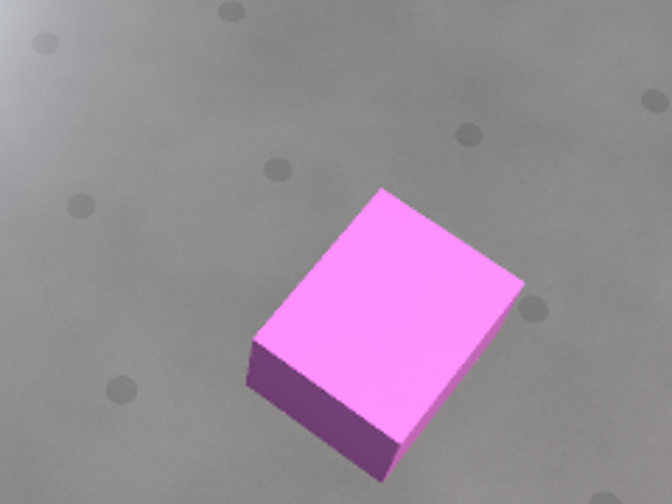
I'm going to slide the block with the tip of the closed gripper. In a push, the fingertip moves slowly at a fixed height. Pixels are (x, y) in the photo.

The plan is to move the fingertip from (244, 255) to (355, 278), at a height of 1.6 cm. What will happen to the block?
It slides, and turns clockwise by about 15° (seen from above).
